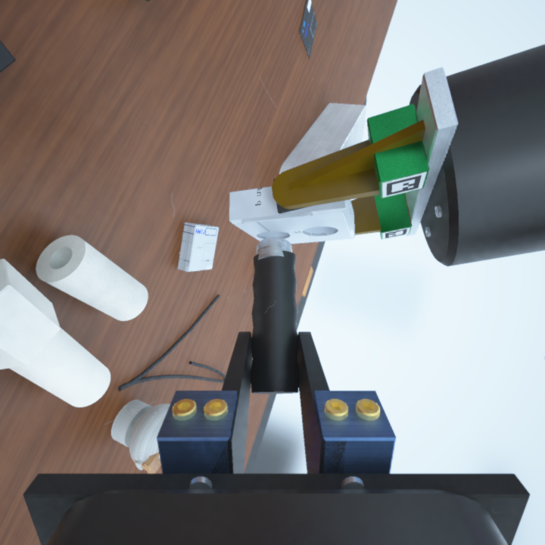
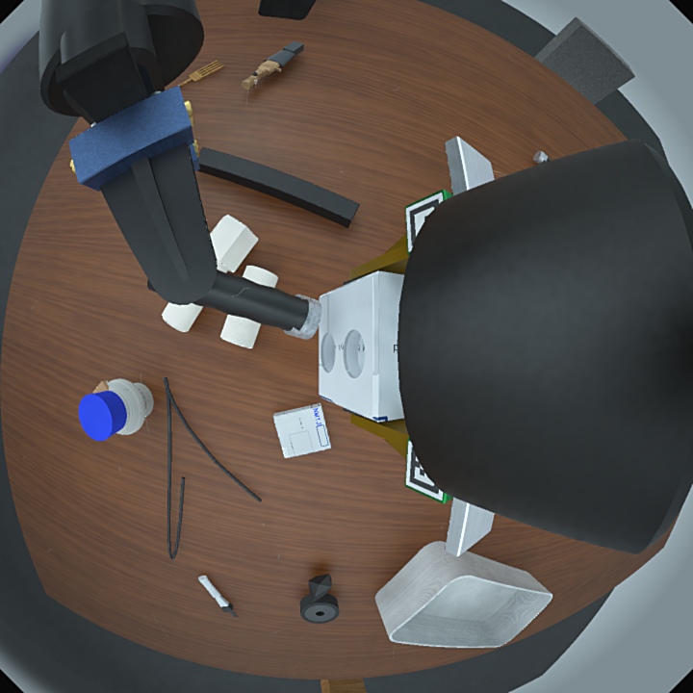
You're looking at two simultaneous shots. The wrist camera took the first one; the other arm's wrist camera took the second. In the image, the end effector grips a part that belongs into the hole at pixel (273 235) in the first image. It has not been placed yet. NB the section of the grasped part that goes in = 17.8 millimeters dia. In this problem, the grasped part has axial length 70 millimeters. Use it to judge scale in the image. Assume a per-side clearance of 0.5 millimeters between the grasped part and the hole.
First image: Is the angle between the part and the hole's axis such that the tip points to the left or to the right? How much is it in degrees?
0 degrees
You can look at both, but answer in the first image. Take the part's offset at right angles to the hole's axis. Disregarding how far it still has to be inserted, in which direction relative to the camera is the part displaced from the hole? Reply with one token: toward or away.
toward
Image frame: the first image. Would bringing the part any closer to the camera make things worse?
Yes
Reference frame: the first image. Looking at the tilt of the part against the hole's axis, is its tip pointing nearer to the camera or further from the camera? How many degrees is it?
Further, 15 degrees
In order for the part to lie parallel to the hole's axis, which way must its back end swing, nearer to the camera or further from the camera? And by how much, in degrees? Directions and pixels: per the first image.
Further, 15 degrees
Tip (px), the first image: (274, 245)
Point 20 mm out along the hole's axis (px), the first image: (273, 271)
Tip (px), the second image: (312, 320)
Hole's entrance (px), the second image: (327, 352)
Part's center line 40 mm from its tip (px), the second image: (224, 292)
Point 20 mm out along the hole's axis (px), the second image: (285, 353)
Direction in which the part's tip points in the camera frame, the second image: [0.83, 0.25, 0.49]
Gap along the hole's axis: 9 mm
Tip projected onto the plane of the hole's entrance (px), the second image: (331, 321)
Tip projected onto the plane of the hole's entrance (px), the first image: (274, 228)
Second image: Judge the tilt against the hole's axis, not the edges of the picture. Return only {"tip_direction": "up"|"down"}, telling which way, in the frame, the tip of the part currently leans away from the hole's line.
{"tip_direction": "down"}
